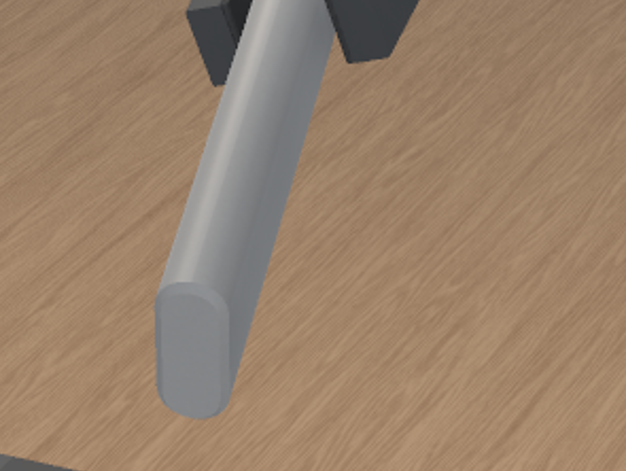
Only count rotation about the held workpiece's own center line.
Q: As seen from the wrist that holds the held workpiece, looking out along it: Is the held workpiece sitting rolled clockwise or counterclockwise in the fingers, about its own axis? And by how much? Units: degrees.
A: counterclockwise, 21°
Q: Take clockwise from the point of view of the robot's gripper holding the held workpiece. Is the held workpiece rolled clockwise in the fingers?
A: no
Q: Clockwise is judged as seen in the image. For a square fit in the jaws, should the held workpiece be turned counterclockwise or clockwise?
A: counterclockwise
